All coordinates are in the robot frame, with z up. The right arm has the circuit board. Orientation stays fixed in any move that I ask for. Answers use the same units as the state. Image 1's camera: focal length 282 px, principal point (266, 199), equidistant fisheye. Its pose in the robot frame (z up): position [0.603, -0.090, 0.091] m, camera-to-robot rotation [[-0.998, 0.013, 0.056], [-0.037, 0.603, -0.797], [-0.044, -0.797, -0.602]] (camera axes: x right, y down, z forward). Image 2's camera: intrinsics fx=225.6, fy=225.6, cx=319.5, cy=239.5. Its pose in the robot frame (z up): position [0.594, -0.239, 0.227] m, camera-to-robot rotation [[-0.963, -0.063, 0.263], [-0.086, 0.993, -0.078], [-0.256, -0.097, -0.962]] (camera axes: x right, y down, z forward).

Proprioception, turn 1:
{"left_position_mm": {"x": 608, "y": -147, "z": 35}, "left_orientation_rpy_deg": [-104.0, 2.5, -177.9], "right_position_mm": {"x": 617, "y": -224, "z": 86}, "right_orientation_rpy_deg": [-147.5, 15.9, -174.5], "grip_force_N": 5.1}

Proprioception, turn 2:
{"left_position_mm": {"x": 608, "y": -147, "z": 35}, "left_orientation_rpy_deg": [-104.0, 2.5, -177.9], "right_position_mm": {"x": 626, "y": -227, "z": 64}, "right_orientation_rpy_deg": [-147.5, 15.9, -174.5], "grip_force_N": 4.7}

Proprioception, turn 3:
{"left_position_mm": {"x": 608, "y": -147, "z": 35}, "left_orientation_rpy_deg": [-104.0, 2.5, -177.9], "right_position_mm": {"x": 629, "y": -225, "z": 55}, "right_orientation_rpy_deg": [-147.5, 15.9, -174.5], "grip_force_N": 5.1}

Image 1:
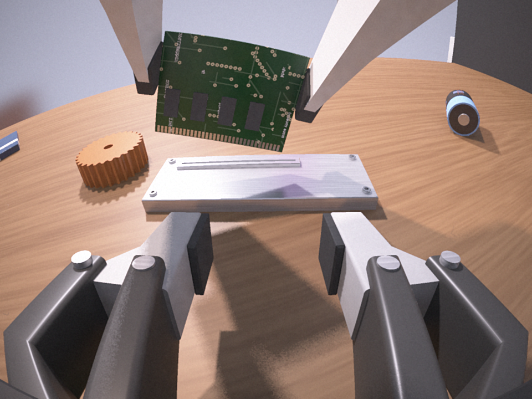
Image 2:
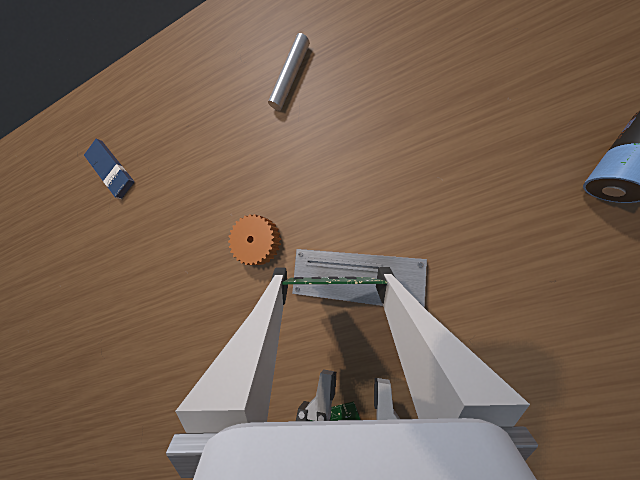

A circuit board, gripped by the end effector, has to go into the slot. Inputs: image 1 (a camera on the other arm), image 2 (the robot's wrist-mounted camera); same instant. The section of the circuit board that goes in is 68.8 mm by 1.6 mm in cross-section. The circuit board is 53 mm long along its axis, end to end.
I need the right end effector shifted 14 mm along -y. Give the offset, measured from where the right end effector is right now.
{"x": 0, "y": -14, "z": 0}
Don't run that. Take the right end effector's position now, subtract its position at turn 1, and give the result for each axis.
{"x": 12, "y": -1, "z": -31}
